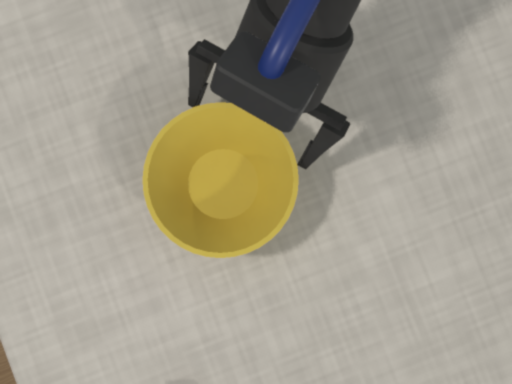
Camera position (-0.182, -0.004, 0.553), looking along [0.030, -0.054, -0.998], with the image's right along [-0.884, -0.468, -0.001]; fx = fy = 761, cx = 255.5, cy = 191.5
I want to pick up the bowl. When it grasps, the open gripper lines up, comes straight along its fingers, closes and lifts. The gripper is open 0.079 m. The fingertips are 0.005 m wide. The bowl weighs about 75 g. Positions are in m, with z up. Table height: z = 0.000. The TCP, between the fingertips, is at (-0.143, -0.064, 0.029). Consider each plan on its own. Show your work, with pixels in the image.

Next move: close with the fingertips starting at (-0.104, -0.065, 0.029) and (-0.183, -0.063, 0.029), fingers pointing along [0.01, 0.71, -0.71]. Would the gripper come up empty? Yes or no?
Open fingertips: (197, 108) and (297, 163)
Their height above the table: 0.029 m
Way in: clear.
The fingers overlap it by 0.021 m from their tips.
They meet a corner or a slope.
That's too steep for friction to hold.
Answer: Yes

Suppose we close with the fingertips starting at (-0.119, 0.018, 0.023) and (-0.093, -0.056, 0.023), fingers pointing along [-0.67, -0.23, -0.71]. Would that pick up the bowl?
Open fingertips: (161, 224) and (178, 113)
Their height above the table: 0.023 m
Way in: clear.
The fingers overlap it by 0.021 m from their tips.
They only catch its edge, so the first finger pushes it aside.
Answer: No
